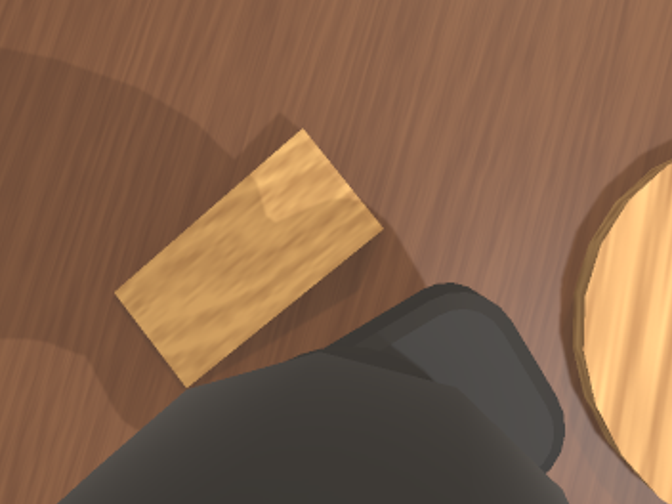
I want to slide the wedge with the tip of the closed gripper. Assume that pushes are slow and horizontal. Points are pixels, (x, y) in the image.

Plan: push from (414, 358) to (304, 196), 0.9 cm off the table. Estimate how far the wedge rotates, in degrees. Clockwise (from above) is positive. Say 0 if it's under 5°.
-26
